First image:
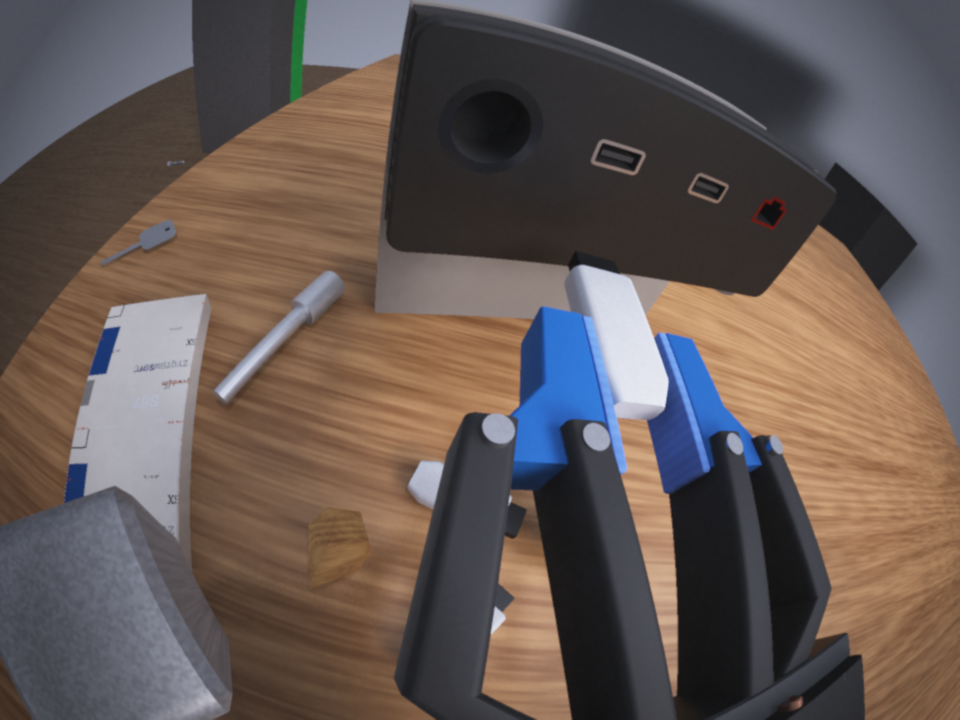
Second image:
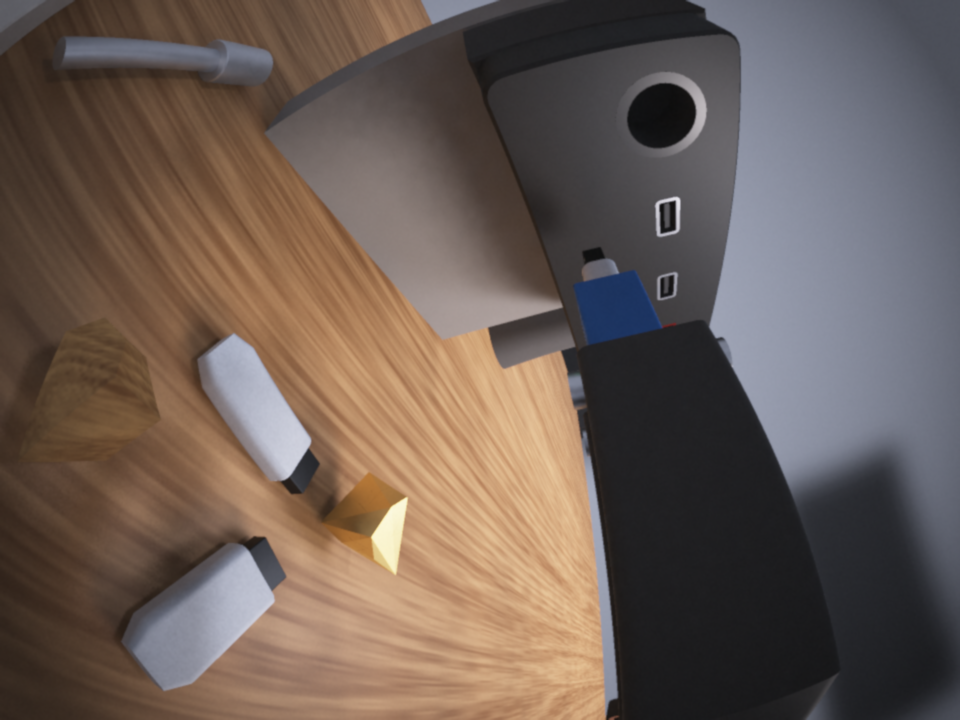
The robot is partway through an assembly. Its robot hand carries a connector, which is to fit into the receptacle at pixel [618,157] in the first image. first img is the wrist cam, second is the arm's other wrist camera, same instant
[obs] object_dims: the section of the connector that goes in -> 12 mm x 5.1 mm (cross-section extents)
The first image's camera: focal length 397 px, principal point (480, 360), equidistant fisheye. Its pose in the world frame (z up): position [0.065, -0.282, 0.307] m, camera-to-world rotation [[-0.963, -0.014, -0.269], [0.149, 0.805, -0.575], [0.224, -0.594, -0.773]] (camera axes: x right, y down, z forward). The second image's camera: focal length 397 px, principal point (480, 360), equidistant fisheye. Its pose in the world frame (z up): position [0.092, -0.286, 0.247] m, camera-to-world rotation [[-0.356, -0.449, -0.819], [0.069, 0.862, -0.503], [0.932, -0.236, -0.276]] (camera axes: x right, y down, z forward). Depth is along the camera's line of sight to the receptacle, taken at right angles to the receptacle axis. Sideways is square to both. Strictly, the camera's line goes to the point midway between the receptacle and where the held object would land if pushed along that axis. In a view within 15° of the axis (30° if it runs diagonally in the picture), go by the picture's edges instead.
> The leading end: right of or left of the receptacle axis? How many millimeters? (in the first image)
left, 21.5 mm
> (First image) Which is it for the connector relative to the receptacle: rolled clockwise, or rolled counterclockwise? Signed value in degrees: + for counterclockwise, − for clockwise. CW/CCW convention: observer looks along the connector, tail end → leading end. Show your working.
Across its leading end, its midline runs from (571, 257) to (611, 268)
Matched to the receptacle, that would run from (570, 258) to (611, 267)
So it's rolled about 2° clockwise
Final answer: -2
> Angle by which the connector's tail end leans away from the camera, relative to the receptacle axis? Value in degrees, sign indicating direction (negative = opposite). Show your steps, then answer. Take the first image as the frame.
Leading end at (591, 263)
30 mm back along its center line: (620, 354)
If it were straight, that would be at (635, 355)
The difference has a component of 7.4 px closer to the camera
At about 2.38 px/mm, that's 7.4 / 2.38 = 3.1 mm
Its tail end leans asin(3.1 / 30) = 6° that way, so its leading end points farther from the camera
Final answer: -6
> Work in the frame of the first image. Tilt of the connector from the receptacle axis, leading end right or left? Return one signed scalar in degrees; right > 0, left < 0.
5
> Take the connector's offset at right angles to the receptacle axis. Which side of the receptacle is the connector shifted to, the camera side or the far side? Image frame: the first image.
The far side, 14.0 mm.
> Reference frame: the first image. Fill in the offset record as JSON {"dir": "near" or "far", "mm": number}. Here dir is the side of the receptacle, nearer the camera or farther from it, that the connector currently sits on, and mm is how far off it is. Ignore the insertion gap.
{"dir": "far", "mm": 14.0}
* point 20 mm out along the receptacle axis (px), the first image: (655, 199)
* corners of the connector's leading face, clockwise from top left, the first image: (575, 250), (615, 261), (606, 275), (567, 265)
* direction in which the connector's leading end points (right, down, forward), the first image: [-0.02, -0.80, 0.61]
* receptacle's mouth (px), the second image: (668, 217)
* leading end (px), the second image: (594, 265)
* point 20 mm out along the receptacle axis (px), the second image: (695, 268)
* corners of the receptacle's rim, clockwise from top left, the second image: (658, 203), (676, 199), (676, 230), (659, 234)
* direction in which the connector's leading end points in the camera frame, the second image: [-0.02, -0.80, 0.61]
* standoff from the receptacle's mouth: 12.4 mm
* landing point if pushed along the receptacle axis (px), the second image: (583, 234)
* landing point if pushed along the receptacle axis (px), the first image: (576, 234)
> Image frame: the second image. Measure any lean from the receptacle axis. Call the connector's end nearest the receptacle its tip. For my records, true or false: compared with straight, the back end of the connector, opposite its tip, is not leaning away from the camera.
True
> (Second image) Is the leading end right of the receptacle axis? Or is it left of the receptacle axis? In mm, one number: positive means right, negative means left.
-24.5
